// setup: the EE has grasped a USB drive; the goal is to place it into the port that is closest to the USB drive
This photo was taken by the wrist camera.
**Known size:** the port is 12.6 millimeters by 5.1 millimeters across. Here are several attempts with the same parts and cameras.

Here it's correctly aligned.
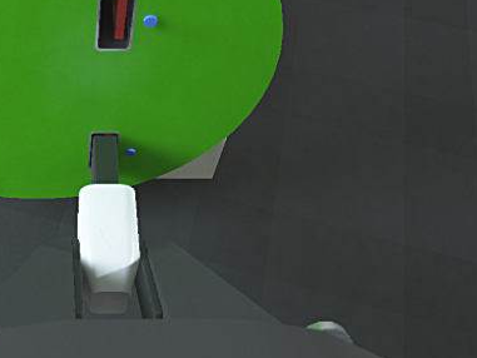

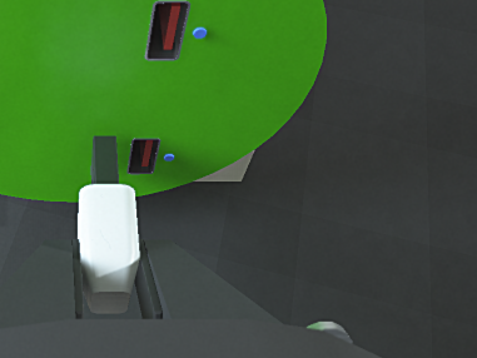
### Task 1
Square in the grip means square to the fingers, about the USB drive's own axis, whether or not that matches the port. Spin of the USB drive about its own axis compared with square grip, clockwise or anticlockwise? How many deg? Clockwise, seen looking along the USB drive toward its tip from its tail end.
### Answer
0°
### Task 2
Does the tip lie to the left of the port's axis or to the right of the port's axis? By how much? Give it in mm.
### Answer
8 mm left
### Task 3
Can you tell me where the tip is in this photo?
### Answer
[103, 152]

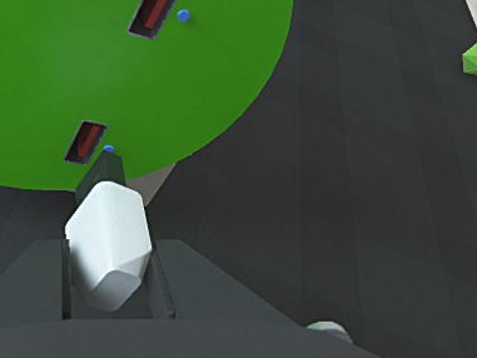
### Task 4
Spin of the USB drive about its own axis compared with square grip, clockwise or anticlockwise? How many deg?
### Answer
28° clockwise
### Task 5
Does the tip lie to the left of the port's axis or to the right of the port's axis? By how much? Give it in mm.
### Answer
2 mm right
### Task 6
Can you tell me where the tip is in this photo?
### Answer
[98, 172]

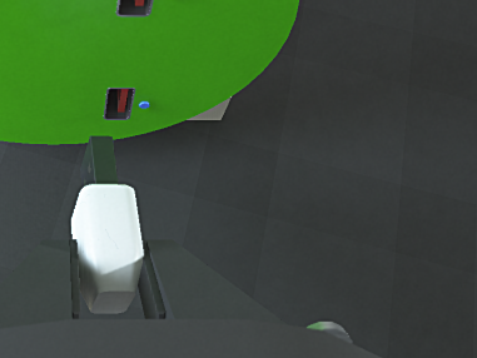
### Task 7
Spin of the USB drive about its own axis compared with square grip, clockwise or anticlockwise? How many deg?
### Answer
8° clockwise
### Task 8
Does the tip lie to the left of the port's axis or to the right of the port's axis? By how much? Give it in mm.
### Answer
5 mm left
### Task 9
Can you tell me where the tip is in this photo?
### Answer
[95, 152]

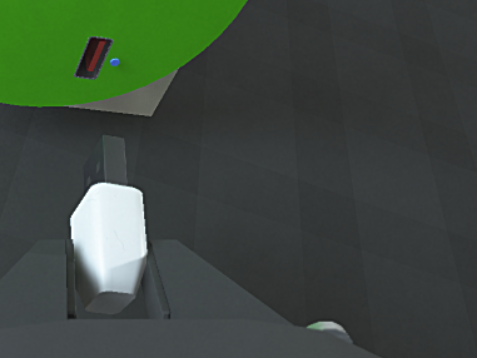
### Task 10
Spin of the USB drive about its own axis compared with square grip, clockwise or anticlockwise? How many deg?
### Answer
17° clockwise
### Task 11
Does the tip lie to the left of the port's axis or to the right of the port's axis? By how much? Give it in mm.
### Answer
1 mm left
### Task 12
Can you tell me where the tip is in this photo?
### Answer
[103, 152]

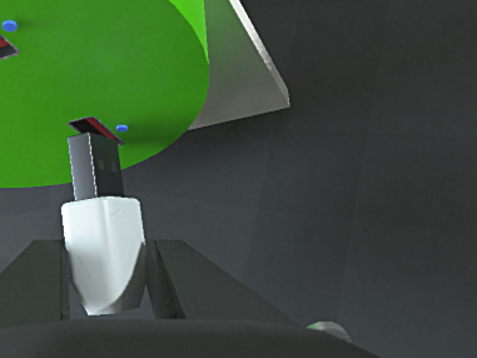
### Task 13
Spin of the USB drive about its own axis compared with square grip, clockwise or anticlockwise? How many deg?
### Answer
30° anticlockwise
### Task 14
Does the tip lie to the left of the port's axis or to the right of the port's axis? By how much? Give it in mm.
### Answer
1 mm left
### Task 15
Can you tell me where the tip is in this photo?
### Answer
[93, 138]

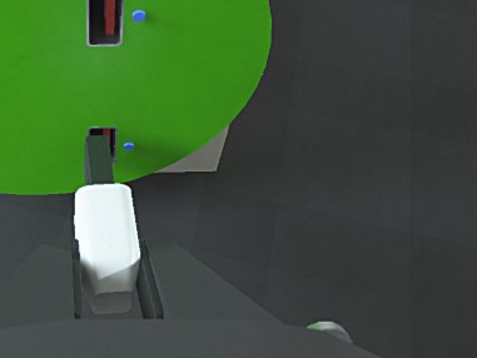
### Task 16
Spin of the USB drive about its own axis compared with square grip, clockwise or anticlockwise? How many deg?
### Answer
0°
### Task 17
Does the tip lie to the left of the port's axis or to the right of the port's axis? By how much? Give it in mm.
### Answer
2 mm left
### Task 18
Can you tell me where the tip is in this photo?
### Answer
[95, 152]

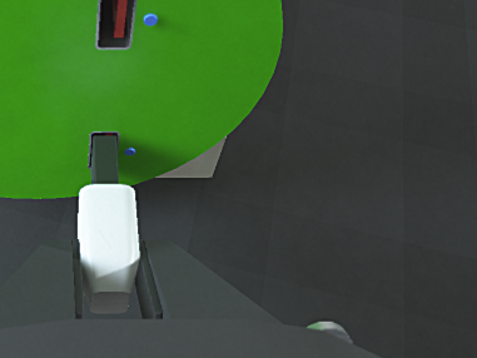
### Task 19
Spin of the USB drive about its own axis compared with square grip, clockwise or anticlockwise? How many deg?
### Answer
0°
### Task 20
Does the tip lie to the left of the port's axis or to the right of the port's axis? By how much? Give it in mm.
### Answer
0 mm
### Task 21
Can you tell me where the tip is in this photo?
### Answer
[103, 152]
